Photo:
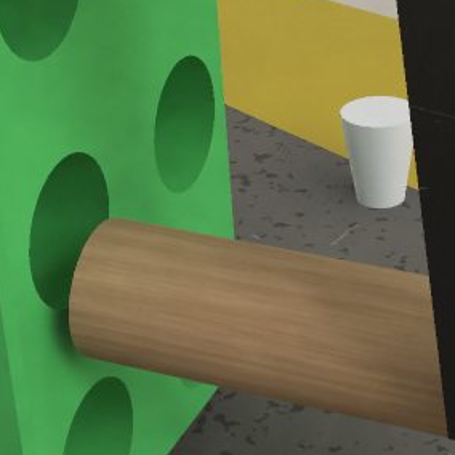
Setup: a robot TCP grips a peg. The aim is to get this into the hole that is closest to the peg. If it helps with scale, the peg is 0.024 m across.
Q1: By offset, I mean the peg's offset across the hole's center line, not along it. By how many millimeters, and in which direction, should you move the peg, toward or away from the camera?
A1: 5.3 mm toward the camera

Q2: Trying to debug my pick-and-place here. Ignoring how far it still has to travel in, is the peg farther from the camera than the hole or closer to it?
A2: Farther

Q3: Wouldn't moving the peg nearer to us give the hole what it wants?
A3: Yes

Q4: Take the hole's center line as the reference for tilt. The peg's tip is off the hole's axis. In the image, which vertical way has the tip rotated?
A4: Up

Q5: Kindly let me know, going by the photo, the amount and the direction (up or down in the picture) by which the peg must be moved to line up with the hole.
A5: Up, 8.4 mm

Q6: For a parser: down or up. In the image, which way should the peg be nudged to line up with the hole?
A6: up
